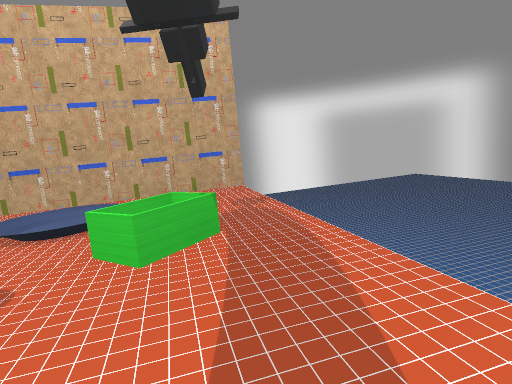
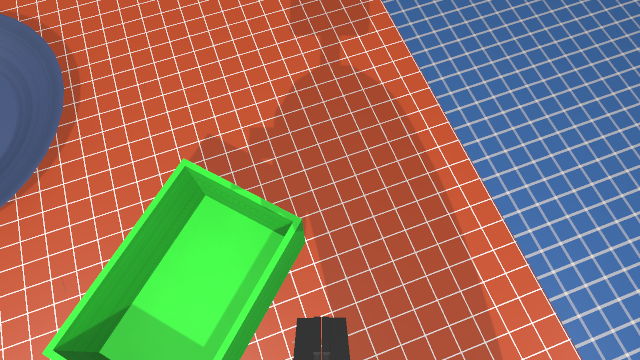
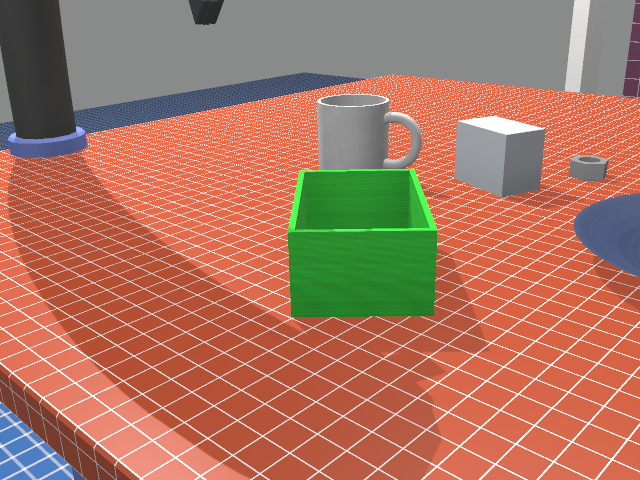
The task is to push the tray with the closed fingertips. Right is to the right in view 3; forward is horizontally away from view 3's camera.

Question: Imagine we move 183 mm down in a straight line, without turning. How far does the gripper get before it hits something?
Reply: About 168 mm
